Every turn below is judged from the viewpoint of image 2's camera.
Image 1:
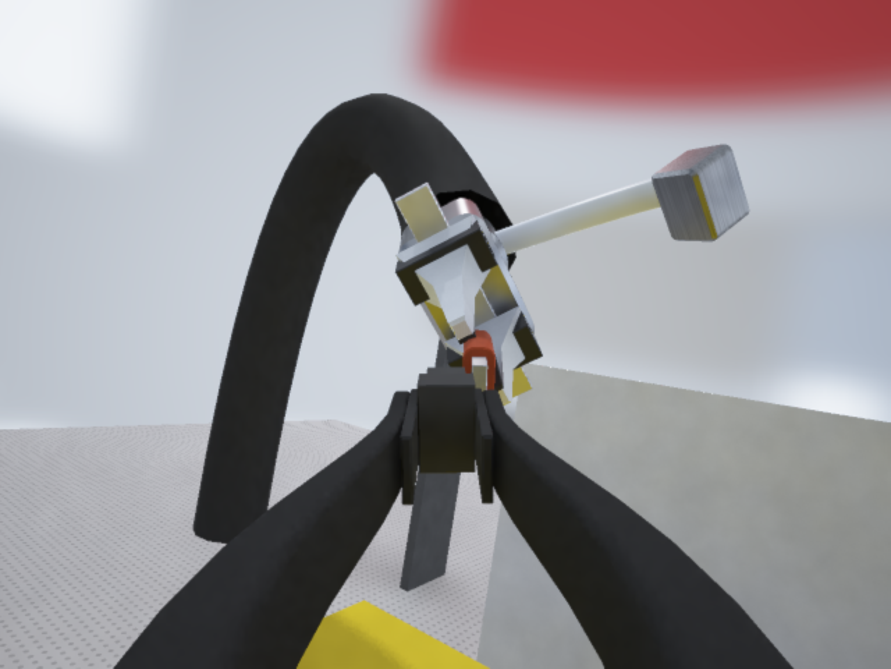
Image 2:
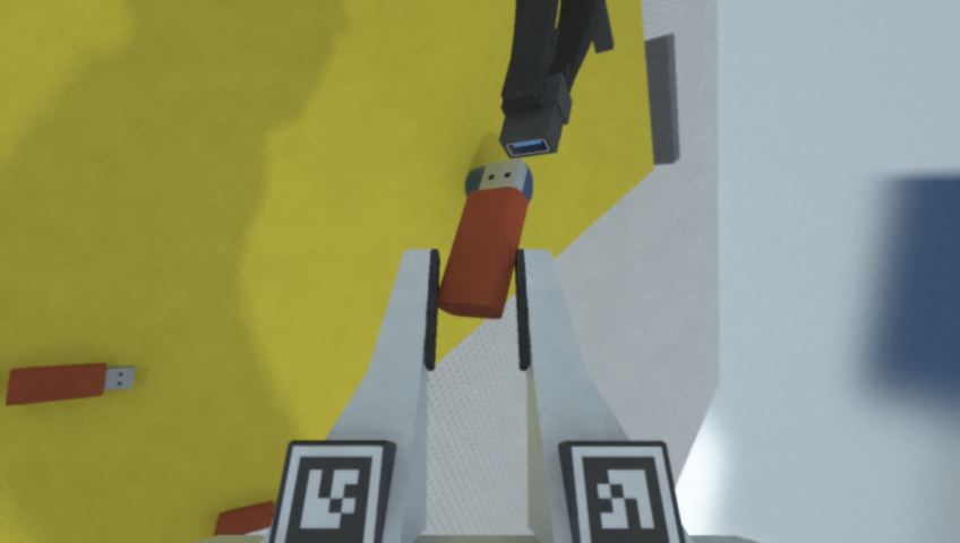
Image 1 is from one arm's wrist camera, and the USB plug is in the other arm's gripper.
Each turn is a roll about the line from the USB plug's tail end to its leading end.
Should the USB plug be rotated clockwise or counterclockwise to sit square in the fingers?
Clockwise

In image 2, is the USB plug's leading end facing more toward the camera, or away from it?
Away

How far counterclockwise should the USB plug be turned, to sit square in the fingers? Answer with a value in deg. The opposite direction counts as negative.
-29
